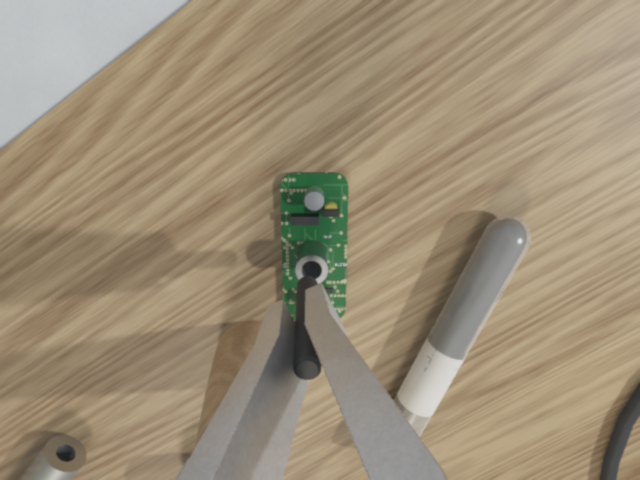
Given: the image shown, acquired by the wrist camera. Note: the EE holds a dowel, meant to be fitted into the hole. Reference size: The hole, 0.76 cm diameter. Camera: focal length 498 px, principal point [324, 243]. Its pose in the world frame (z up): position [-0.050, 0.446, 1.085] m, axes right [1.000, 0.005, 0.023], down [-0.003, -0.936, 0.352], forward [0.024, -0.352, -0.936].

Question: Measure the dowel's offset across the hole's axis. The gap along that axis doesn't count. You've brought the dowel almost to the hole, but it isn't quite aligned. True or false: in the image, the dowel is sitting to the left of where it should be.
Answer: True
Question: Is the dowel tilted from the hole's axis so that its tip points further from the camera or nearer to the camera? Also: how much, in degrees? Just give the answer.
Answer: 0°
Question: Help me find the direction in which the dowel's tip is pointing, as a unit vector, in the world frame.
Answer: [-0.01, 0.00, -1.00]
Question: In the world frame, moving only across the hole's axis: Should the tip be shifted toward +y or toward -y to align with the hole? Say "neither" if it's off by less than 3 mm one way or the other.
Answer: neither
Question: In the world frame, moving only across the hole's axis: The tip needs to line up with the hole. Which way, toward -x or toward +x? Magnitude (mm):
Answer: +x, 1.5 mm
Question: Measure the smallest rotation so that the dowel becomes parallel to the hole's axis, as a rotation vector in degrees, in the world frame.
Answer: [0, 0, 0]
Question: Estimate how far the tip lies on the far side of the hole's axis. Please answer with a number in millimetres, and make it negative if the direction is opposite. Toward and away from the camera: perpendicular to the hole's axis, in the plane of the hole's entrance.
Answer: 1.1
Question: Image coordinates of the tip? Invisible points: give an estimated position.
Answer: [307, 284]
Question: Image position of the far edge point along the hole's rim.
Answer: [311, 279]
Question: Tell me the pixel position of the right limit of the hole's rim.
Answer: [322, 270]
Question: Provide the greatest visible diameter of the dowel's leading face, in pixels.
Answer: 16 px
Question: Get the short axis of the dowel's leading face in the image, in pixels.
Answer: 14 px
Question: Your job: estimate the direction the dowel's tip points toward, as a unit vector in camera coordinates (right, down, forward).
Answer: [-0.03, -0.36, 0.93]
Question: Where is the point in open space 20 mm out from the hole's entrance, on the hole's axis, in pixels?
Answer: [311, 295]
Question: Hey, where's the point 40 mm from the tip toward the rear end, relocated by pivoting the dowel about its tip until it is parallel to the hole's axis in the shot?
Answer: [306, 347]
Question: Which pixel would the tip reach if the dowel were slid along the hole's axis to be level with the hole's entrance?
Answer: [307, 273]
